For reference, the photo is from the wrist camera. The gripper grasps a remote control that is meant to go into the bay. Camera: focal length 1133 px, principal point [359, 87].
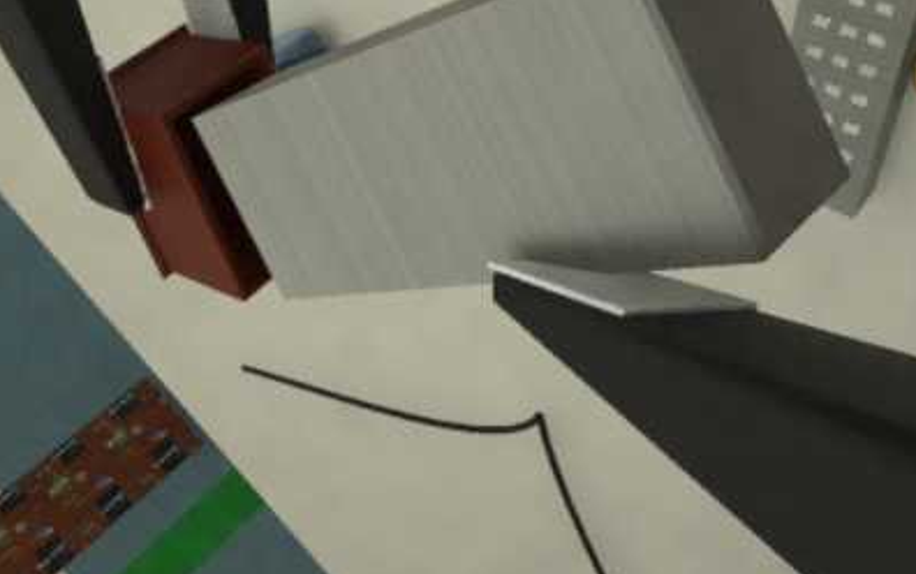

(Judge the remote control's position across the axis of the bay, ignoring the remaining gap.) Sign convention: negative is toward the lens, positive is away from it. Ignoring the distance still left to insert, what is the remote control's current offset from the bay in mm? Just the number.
-4.8
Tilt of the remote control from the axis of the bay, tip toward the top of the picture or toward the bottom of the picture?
down
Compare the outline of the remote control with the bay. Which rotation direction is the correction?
Counterclockwise
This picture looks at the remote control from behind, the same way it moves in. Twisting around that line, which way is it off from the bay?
Clockwise.
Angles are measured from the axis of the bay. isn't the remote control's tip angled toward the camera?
no
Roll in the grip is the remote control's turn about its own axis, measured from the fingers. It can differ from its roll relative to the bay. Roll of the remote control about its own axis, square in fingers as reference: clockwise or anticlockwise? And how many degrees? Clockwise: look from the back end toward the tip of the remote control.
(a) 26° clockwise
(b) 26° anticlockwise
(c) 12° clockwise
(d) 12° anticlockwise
b
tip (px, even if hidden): [277, 184]
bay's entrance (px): [255, 174]
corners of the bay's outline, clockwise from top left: [171, 120], [261, 58], [329, 221], [249, 288]
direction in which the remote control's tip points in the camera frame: [-0.55, 0.19, 0.81]
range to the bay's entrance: 21.9 cm
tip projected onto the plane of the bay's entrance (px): [234, 172]
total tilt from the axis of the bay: 19°
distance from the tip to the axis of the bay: 4.9 mm
